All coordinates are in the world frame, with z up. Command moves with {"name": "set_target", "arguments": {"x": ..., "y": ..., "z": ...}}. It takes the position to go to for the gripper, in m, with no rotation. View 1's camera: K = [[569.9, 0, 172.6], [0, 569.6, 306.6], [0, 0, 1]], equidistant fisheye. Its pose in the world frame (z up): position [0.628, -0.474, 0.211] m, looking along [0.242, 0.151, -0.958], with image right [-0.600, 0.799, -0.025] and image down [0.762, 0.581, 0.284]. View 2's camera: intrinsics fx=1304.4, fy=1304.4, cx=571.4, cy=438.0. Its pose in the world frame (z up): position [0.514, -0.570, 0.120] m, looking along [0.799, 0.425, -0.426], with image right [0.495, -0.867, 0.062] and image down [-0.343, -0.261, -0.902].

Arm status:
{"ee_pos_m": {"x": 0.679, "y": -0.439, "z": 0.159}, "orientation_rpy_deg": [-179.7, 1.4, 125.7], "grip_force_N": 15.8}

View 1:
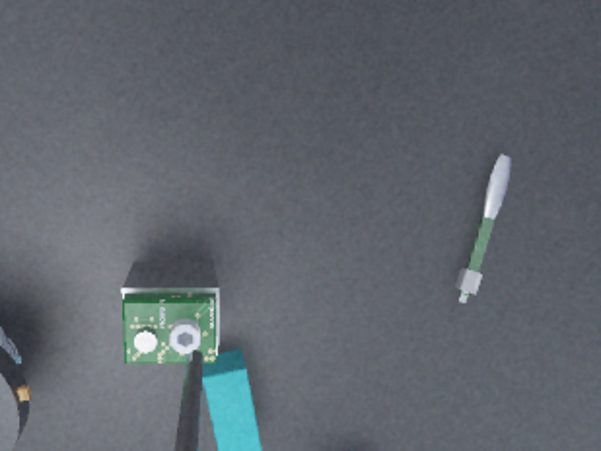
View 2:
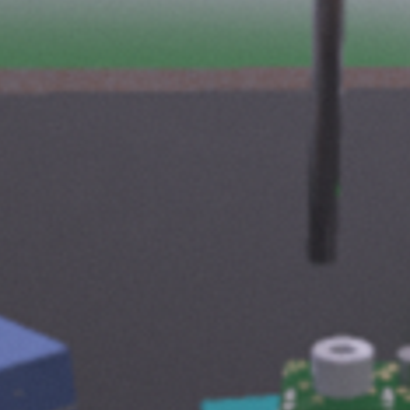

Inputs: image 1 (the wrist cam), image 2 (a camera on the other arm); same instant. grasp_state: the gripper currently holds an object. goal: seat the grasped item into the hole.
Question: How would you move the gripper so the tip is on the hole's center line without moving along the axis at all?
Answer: {"name": "set_target", "arguments": {"x": 0.681, "y": -0.441, "z": 0.159}}
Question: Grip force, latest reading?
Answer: 15.8 N
